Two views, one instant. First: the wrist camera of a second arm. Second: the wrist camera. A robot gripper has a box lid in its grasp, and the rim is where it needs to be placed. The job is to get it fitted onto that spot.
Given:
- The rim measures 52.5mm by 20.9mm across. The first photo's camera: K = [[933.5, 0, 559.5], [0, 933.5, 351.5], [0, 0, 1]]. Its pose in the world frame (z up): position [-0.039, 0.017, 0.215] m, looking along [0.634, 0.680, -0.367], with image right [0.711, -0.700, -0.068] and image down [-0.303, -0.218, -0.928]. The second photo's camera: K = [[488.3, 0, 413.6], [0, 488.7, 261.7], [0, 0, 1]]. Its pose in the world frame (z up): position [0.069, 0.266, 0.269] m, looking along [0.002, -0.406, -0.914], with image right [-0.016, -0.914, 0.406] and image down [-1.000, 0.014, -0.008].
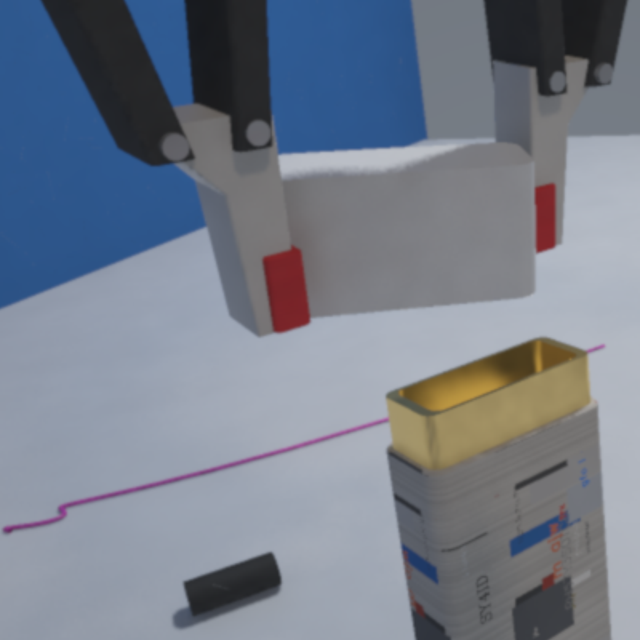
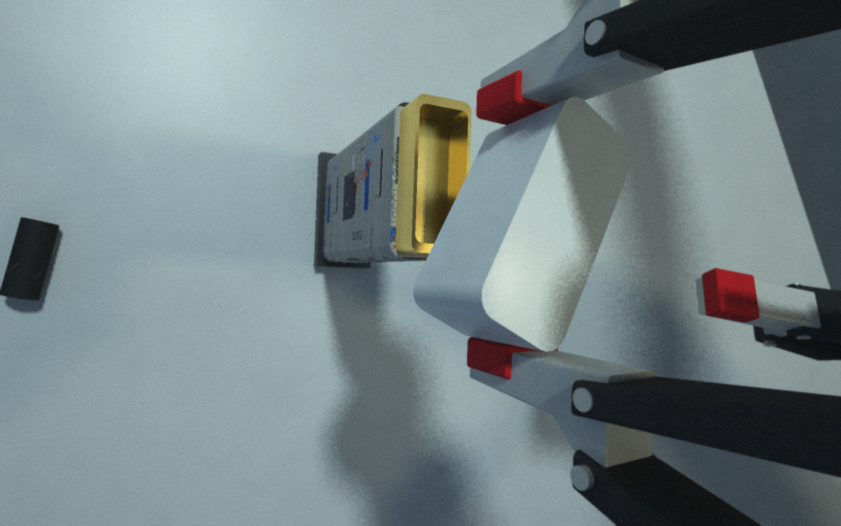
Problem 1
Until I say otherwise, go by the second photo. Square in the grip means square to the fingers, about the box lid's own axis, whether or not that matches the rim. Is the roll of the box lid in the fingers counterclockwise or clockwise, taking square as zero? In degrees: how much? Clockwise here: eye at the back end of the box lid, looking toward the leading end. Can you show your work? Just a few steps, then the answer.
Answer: Across its leading end, its midline runs from [443, 322] to [522, 149]
Square in the fingers, that would run from [482, 333] to [486, 131]
So it's rolled about 27° clockwise
So: 27° clockwise
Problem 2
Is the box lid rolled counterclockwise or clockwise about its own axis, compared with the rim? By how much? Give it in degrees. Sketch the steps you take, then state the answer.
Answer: Across its leading end, its midline runs from [443, 322] to [522, 149]
Matched to the rim, that would run from [482, 333] to [487, 131]
So it's rolled about 27° clockwise
So: 27° clockwise
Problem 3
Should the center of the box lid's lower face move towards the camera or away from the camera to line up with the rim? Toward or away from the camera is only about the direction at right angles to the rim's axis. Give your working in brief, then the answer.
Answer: The second photo: leading end at [484, 231], rim at [442, 175]
The first photo: leading end at [408, 289], rim at [490, 373]
Let g be the gap along the axis, d the offset away from the second photo's camera, and s the offset downward in the second photo
s ≈ 19.7 mm
In the second photo it looks 6.0 mm out along the axis: 0.49 g + 0.87 d - 0.11 s = 6.0
In the first photo it looks 21.1 mm out along the axis: 0.92 g - 0.23 d - 0.3 s = 21.1
Solving: g = 27.8 mm, d = -6.3 mm
So: Away
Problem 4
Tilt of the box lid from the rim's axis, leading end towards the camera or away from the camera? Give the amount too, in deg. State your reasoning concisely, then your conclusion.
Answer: Leading end at [484, 231]
30 mm back along its center line: [563, 220]
If it were straight, that would be at [556, 222]
The difference has a component of 7.6 px away from the camera
At about 3.51 px/mm, that's 7.6 / 3.51 = 2.2 mm
Its back end leans asin(2.2 / 30) = 4° that way, so its leading end points towards the camera
So: 4° towards
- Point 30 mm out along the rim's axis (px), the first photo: [478, 259]
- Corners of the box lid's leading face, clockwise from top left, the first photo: [281, 282], [517, 262], [541, 297], [278, 322]
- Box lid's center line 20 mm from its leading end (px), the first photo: [401, 205]
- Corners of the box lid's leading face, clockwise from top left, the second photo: [491, 123], [550, 173], [477, 343], [406, 300]
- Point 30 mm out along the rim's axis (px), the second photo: [491, 157]
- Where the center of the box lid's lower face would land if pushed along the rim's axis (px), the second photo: [440, 236]
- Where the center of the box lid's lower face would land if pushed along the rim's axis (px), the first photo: [422, 398]
